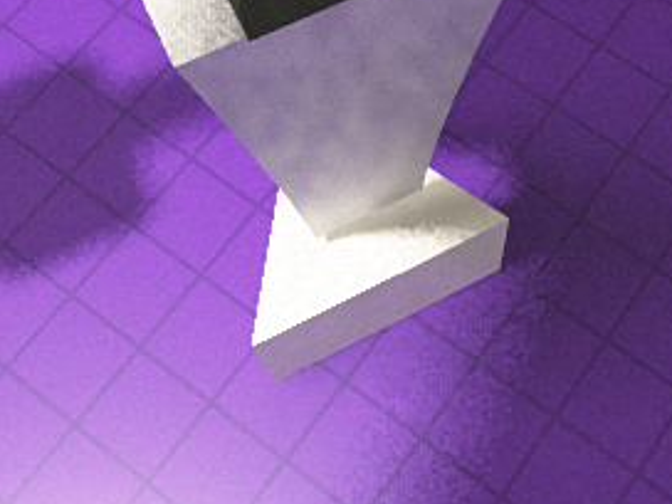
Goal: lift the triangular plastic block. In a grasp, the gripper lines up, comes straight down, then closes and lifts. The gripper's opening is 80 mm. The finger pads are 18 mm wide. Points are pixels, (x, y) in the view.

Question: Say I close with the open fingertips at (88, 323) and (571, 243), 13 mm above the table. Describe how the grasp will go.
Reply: It's held firmly, and lifts cleanly.
